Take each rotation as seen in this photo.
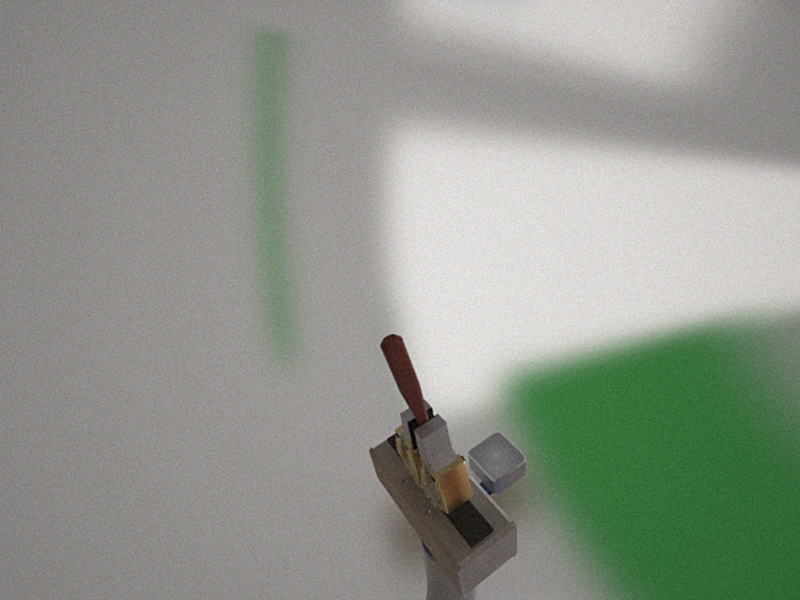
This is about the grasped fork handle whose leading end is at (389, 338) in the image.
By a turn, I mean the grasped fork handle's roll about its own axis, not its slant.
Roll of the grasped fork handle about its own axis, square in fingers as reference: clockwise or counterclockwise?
Clockwise
